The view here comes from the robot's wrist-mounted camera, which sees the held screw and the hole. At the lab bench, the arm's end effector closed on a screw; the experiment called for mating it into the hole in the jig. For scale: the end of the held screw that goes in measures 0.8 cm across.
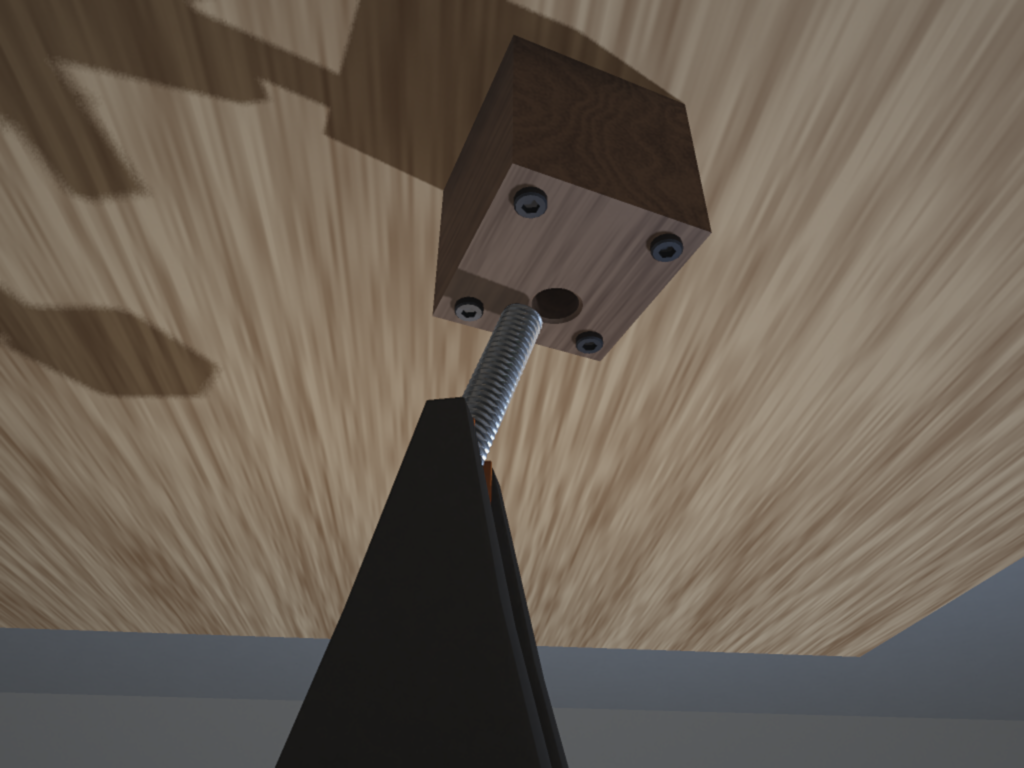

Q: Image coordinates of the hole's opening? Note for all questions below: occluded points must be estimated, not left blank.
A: (555, 306)

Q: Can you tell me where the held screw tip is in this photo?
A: (522, 318)

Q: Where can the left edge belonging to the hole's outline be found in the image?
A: (531, 307)

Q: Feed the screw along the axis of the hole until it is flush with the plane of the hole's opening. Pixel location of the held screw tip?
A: (522, 308)

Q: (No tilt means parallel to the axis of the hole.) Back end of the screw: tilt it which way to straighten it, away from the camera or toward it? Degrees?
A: Away from the camera, 7°

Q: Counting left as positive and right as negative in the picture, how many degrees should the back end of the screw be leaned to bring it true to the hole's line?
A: -17°

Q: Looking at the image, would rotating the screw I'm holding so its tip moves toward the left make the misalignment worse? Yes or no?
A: No

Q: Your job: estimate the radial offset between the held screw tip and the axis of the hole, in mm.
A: 6.2
